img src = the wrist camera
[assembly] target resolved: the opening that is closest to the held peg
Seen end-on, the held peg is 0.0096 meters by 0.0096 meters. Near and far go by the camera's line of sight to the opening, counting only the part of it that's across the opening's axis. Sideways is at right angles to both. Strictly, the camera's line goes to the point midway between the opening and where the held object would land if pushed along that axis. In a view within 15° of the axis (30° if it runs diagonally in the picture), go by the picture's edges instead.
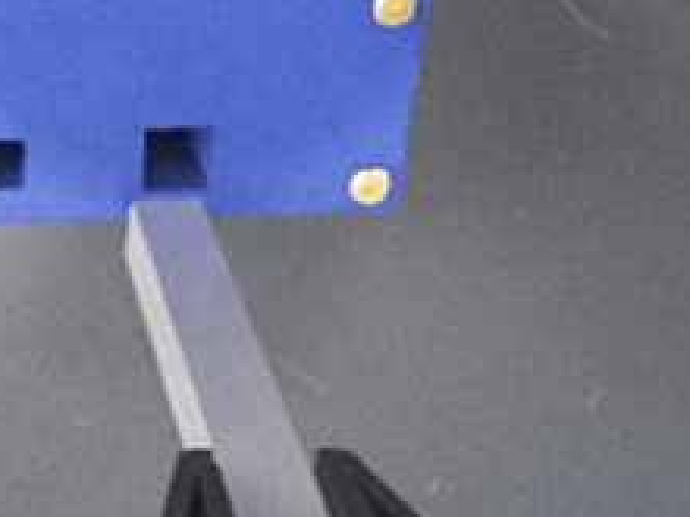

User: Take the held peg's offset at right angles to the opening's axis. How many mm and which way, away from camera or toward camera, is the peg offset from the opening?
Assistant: 4.5 mm away from the camera.
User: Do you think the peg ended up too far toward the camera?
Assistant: No
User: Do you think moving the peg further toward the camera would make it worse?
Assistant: No
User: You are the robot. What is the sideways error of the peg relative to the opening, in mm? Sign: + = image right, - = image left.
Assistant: -5.3 mm
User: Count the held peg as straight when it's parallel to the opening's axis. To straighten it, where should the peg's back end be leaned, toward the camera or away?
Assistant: It should be leaned toward the camera.
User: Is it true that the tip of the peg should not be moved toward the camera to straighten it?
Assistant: Yes
